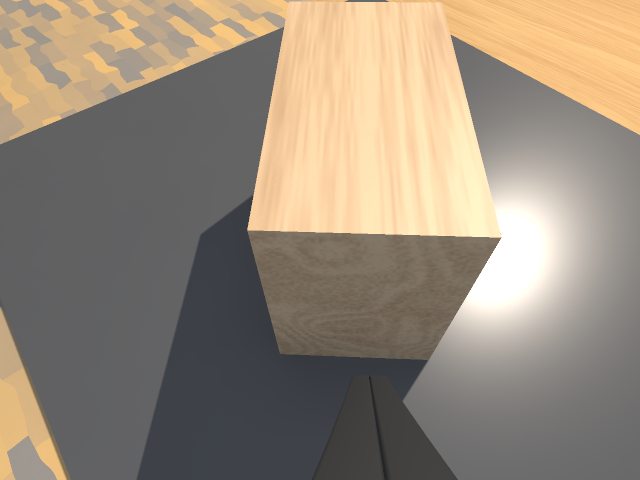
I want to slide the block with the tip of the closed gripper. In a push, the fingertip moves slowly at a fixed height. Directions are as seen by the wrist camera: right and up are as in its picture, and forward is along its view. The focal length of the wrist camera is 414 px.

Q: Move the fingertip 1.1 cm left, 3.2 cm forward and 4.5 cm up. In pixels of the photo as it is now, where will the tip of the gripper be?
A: (323, 220)

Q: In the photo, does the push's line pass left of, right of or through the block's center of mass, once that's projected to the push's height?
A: Left of it

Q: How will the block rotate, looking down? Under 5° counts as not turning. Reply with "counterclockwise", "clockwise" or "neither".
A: clockwise
